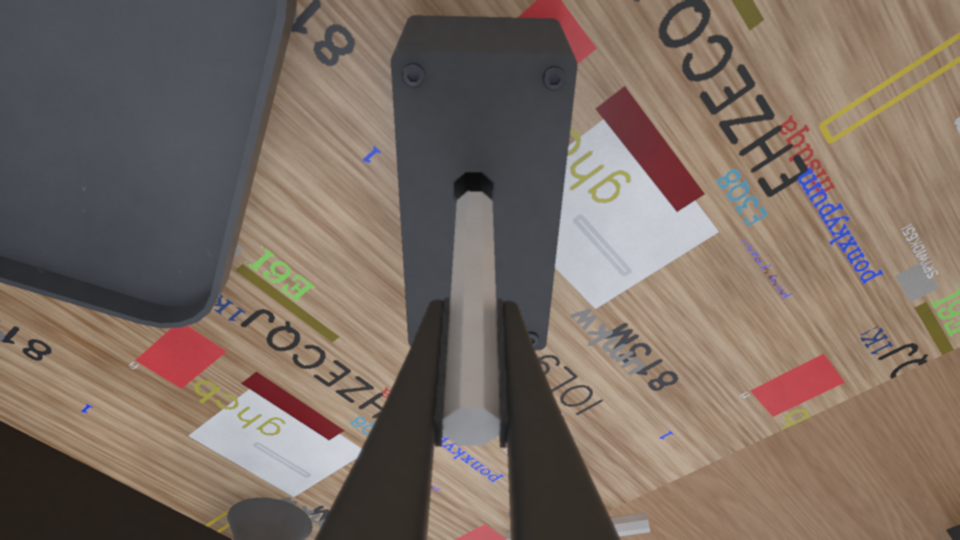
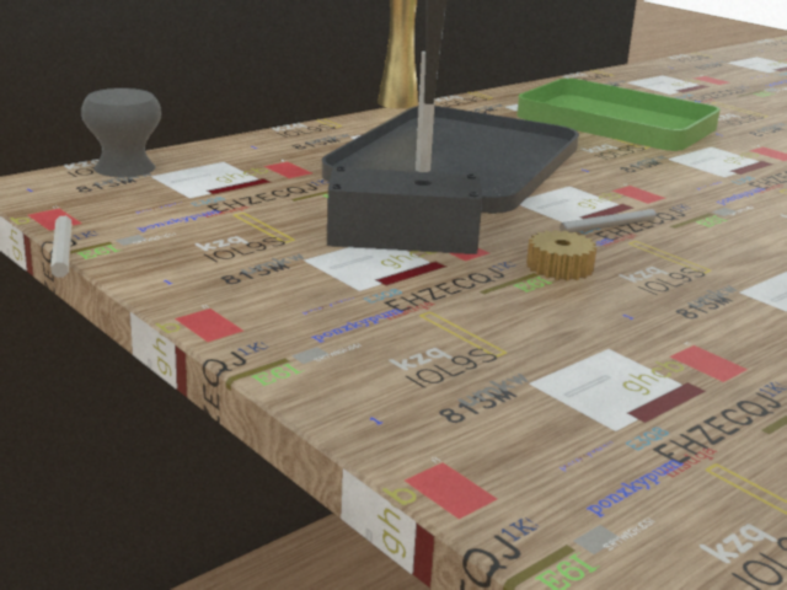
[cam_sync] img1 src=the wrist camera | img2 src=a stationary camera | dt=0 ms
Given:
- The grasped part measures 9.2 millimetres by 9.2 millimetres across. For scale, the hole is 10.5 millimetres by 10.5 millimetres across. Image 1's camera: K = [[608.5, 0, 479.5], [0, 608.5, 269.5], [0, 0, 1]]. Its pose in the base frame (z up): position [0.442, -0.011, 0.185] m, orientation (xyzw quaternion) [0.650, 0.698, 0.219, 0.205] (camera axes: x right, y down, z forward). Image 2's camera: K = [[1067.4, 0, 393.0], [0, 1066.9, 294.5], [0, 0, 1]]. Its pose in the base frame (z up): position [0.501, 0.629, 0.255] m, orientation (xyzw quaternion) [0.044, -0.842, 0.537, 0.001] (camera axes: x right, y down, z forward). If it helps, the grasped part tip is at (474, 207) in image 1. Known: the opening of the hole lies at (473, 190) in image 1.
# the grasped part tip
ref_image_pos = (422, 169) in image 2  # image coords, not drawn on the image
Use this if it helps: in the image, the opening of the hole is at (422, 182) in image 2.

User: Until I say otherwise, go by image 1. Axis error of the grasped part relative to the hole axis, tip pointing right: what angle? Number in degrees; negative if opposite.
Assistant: 0

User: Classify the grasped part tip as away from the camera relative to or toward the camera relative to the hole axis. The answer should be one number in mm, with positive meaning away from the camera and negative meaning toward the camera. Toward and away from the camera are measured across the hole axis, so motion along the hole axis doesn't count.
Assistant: 0.4

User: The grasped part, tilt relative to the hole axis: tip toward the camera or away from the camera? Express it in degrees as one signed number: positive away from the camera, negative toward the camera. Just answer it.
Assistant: 0
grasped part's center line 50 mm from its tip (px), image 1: (472, 335)
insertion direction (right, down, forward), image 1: [0.00, -0.57, 0.82]
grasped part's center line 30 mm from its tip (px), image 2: (425, 122)
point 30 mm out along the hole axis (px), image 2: (425, 136)
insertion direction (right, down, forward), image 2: [-0.05, 0.90, 0.42]
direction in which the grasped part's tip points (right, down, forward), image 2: [-0.05, 0.90, 0.42]
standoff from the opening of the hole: 8.6 mm
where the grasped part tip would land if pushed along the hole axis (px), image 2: (422, 182)
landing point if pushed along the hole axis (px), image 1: (474, 192)
